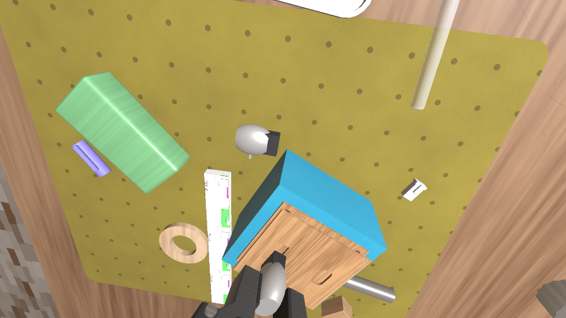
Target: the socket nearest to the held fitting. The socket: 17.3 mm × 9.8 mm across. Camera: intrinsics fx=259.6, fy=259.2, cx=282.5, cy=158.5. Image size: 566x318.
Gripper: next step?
It's lined up and straight, so guide it straight in.
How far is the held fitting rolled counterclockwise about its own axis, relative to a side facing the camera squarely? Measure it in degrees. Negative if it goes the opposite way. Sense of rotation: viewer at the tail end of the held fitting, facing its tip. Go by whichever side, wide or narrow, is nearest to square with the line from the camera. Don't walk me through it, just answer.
-25
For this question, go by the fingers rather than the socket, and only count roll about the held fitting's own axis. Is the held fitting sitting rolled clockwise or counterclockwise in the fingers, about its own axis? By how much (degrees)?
0°
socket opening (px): (275, 252)
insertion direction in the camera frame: [0.10, -0.45, 0.89]
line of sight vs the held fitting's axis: 49°
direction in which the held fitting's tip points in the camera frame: [0.10, -0.45, 0.89]
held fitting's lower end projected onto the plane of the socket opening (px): (275, 252)
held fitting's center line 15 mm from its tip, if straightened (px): (270, 282)
